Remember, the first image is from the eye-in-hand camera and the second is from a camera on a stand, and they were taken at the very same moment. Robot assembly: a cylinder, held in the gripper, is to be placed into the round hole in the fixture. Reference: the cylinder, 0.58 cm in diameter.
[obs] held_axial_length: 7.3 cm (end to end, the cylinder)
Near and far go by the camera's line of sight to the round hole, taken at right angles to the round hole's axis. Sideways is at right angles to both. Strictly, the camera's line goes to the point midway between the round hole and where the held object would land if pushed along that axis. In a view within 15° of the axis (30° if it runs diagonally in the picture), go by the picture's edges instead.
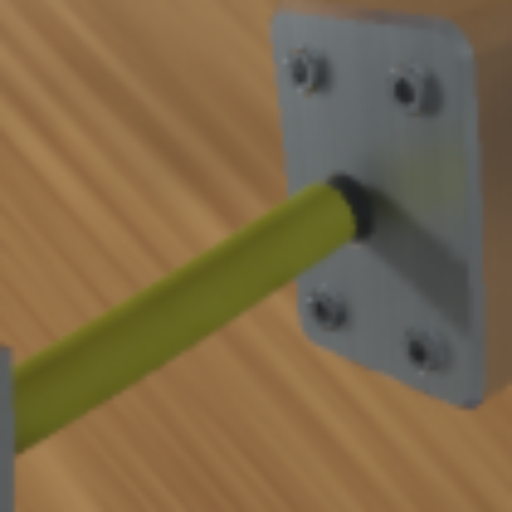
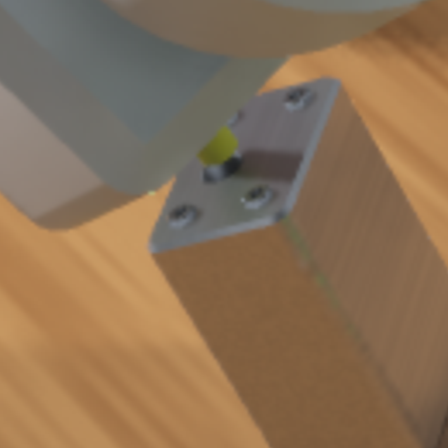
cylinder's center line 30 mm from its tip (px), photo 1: (34, 399)
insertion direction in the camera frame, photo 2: [0.36, 0.81, 0.47]
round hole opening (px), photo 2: (221, 167)
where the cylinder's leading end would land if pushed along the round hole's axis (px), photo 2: (226, 163)
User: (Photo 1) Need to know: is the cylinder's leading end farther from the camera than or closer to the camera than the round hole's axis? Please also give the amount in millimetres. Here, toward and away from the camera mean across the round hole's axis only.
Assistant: closer, 0.9 mm
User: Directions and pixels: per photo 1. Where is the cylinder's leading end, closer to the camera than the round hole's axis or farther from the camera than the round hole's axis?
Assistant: closer
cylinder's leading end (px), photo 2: (218, 150)
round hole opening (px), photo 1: (346, 209)
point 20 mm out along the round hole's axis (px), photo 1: (158, 291)
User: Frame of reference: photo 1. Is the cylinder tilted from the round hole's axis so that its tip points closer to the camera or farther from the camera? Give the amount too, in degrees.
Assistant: closer, 5°
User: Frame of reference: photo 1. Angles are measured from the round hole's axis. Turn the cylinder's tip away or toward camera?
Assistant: away
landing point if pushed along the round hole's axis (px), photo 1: (351, 203)
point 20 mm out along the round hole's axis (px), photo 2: (156, 59)
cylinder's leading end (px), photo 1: (330, 212)
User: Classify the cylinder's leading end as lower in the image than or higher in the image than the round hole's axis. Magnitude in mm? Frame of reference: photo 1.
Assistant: higher, 0.3 mm
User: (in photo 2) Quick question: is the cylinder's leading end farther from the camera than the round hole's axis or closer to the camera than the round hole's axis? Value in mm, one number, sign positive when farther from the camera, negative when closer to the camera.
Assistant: 0.3
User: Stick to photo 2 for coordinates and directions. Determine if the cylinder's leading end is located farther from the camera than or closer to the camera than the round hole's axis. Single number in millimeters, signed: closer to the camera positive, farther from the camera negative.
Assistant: -0.3
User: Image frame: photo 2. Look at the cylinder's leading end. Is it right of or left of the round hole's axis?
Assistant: right
